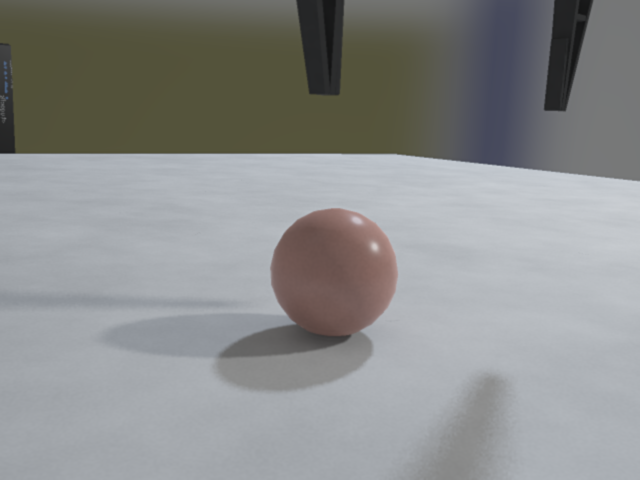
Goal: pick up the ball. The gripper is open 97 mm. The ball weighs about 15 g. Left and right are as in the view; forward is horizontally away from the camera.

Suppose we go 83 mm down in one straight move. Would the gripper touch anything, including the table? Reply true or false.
true
